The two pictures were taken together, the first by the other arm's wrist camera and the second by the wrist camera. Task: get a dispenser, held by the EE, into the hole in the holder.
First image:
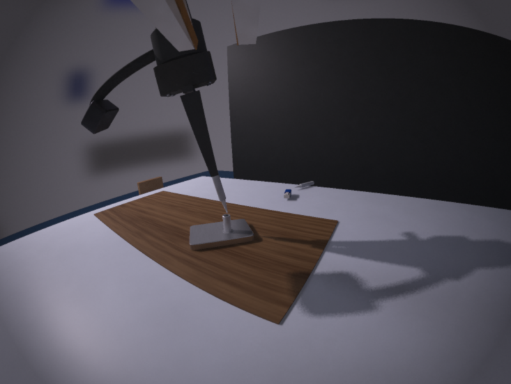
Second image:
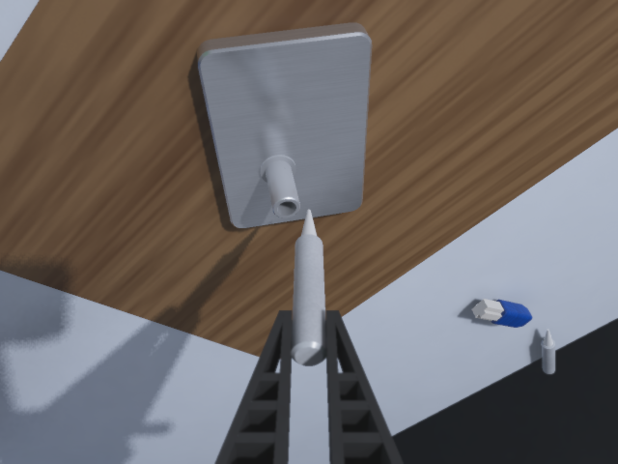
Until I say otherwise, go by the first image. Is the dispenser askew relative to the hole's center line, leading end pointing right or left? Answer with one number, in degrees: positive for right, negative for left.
+11

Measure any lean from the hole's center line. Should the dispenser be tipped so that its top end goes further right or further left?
right

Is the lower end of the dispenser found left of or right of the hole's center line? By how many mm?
1.7 mm right

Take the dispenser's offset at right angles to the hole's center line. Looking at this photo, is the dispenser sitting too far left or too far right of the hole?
It's sitting too far right.

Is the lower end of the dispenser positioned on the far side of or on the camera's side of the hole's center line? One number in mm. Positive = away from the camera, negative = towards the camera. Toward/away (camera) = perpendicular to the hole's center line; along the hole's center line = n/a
+8.5

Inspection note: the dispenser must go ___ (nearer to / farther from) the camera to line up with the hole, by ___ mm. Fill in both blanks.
Nearer to, 8.5 mm

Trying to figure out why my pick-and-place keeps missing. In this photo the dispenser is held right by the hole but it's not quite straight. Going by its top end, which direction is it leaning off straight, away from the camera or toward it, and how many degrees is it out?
Toward the camera, 11°

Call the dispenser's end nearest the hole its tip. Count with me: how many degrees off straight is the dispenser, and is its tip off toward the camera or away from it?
11 degrees, away from the camera.

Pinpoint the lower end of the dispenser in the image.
[227, 212]

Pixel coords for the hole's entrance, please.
[226, 215]

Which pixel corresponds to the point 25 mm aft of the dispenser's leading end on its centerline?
[222, 197]

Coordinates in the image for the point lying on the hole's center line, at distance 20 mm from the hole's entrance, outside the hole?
[224, 200]

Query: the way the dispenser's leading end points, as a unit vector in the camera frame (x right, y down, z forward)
[0.20, 0.86, 0.48]

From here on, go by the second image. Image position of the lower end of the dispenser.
[308, 210]

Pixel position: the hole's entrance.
[286, 208]

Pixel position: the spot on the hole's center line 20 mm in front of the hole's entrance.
[295, 248]

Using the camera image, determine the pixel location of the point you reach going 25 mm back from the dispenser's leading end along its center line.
[308, 250]

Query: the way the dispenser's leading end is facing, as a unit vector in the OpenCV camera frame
[0.00, -0.57, 0.82]

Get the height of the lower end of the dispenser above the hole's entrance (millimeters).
0.3

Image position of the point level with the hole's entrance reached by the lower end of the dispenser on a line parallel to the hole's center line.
[308, 210]

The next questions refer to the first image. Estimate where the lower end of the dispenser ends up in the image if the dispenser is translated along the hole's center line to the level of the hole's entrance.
[227, 213]
